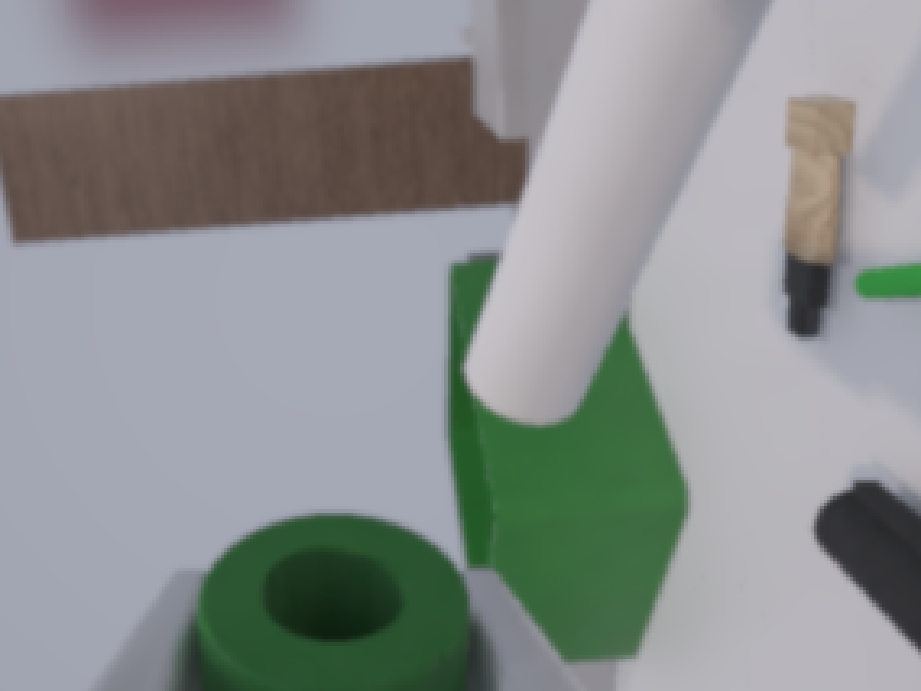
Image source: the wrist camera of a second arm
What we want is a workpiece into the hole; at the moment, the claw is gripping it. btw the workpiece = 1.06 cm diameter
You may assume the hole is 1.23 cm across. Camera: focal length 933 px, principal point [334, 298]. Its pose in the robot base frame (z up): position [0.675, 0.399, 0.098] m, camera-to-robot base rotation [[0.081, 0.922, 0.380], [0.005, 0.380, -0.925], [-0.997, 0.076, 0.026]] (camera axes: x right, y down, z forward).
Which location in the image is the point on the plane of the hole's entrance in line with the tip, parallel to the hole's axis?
[512, 505]
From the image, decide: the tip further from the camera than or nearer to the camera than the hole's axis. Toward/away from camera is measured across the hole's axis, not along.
further
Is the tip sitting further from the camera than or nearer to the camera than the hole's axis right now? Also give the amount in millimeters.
14.1 mm further
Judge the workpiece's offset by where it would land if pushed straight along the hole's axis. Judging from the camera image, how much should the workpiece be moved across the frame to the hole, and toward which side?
15.5 mm toward the left
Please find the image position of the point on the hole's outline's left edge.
[262, 583]
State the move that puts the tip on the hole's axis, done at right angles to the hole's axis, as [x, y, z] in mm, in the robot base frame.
[-1.4, 12.0, 17.2]
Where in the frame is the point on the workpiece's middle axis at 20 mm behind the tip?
[596, 202]
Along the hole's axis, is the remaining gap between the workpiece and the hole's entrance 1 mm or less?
no
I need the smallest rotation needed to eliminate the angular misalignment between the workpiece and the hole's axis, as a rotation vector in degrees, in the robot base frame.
[-2, 8, 20]
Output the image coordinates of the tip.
[523, 378]
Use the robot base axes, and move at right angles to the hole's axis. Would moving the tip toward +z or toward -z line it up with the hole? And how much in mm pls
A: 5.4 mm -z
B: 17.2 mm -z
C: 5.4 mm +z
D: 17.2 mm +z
D
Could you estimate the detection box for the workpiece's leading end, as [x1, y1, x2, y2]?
[466, 336, 581, 424]
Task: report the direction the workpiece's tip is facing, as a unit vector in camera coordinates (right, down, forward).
[-0.14, 0.73, 0.67]
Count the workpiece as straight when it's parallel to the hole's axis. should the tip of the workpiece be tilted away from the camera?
no
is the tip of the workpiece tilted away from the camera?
yes
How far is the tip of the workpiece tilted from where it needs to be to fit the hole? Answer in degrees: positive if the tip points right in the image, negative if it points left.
-10°
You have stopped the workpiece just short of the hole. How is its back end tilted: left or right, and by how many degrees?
Right, 10°
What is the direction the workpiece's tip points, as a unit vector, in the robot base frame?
[0.91, -0.34, 0.21]
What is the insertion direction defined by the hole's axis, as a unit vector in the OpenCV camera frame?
[0.00, 0.92, 0.38]
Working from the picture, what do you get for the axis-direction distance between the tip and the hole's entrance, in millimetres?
13.7
